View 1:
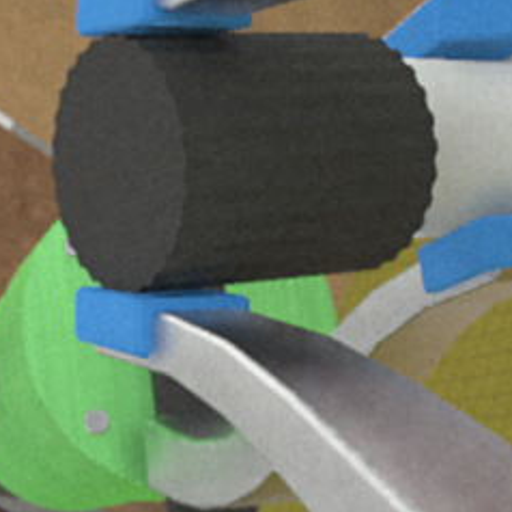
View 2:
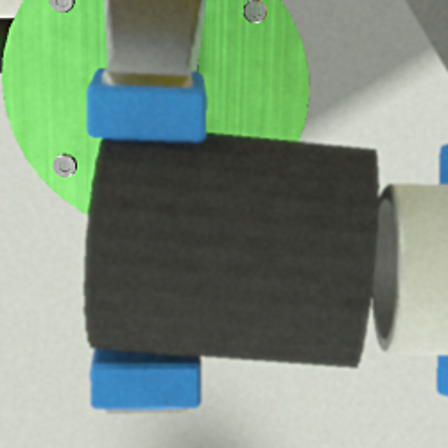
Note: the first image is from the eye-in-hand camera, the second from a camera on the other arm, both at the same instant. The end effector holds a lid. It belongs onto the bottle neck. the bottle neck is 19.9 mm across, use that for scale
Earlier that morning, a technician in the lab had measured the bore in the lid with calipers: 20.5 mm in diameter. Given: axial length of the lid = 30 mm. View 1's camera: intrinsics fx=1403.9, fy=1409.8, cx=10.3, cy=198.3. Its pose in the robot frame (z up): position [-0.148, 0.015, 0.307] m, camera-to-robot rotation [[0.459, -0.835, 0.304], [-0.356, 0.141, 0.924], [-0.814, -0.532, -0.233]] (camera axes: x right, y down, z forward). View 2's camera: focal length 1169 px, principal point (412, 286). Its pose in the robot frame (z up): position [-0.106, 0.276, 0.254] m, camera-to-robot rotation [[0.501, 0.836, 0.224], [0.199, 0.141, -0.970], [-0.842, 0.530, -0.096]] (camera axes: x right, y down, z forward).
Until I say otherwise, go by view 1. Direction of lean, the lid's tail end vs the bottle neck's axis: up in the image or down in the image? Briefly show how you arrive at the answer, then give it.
Leading end at (352, 152)
30 mm back along its center line: (114, 165)
If it were straight, that would be at (100, 150)
The difference has a component of 14.2 px down in the image
At about 10.08 px/mm, that's 14.2 / 10.08 = 1.4 mm
Its tail end leans asin(1.4 / 30) = 3° that way, so its leading end points up in the image
So: down
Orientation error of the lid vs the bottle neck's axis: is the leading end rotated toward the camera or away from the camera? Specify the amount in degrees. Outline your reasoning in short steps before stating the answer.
Leading end at (352, 152)
30 mm back along its center line: (114, 165)
If it were straight, that would be at (100, 150)
The difference has a component of 12.0 px toward the camera
At about 4.26 px/mm, that's 12.0 / 4.26 = 2.8 mm
Its tail end leans asin(2.8 / 30) = 5° that way, so its leading end points away from the camera
So: away, 5°
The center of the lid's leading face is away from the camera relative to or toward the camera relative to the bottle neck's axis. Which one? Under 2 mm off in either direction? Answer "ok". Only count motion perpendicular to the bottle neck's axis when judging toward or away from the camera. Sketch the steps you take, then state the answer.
View 1: leading end at (352, 152), bottle neck at (354, 147)
View 2: leading end at (365, 258), bottle neck at (384, 269)
Let g be the gap along the axis, d the offset away from view 1's camera, and s the offset downward in view 1
s ≈ 0.5 mm
In view 1 it looks 0.2 mm out along the axis: 0.82 g + 0.57 d = 0.2
In view 2 it looks 2.3 mm out along the axis: 0.98 g - 0.17 d - 0.05 s = 2.3
Solving: g = 1.9 mm, d = -2.5 mm
So: toward
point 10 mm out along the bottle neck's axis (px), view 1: (276, 147)
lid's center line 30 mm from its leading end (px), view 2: (103, 236)
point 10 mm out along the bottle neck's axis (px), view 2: (298, 268)
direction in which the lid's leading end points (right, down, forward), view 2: [0.99, 0.08, 0.13]
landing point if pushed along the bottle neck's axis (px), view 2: (381, 259)
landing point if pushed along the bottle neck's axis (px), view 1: (368, 152)
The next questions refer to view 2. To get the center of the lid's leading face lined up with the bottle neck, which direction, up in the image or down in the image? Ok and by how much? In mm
down, 1.2 mm
